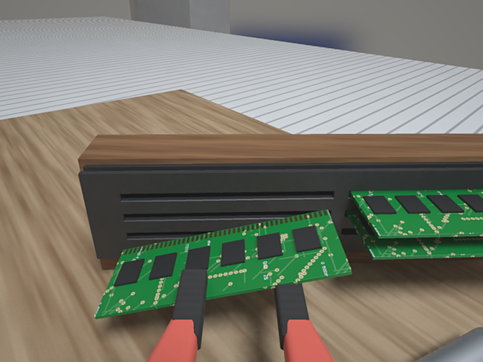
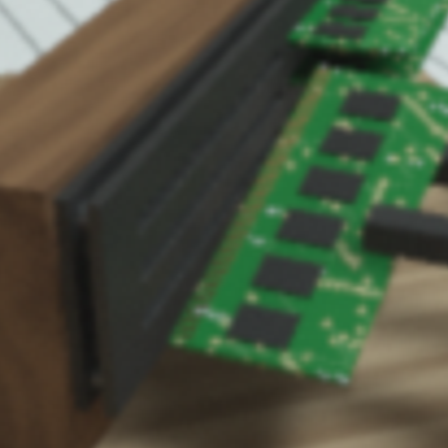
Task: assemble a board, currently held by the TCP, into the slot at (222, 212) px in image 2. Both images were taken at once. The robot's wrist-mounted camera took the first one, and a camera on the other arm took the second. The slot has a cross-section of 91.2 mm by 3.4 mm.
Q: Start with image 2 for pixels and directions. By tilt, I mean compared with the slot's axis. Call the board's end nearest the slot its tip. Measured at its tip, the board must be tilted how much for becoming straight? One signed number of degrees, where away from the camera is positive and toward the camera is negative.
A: -3°
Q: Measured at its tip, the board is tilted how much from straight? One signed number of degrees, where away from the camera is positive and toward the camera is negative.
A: +3°
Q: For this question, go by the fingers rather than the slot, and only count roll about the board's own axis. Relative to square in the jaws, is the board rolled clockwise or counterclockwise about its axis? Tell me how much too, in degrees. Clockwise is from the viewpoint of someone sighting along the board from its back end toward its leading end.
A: 14 degrees counterclockwise
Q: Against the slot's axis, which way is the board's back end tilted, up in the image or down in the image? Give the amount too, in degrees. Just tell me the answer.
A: 2 degrees down
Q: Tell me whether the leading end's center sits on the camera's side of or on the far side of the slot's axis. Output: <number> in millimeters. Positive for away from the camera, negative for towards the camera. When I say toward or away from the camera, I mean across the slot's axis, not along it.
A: -6
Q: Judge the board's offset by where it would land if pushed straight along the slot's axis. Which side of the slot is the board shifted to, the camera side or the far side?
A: The camera side, 6 mm.
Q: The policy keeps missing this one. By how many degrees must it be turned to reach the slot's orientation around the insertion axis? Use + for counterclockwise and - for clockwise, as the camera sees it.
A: -15°
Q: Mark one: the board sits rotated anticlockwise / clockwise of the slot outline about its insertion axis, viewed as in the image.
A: anticlockwise
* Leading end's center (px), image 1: (222, 231)
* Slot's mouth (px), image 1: (229, 234)
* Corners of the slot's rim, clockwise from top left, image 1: (127, 233), (326, 229), (325, 235), (128, 239)
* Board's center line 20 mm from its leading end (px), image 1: (220, 264)
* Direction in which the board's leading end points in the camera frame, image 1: [0.00, -0.48, 0.88]
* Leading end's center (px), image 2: (251, 192)
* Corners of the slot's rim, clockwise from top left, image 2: (280, 125), (280, 138), (145, 325), (145, 310)
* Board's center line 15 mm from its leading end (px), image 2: (318, 204)
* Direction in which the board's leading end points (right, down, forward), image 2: [-0.93, -0.21, 0.30]
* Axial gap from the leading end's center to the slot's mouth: 8 mm
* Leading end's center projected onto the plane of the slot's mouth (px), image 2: (217, 187)
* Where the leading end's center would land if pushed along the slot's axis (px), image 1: (222, 220)
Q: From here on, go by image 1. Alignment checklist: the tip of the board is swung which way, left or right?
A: right
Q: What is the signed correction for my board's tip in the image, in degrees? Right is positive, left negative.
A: -3°
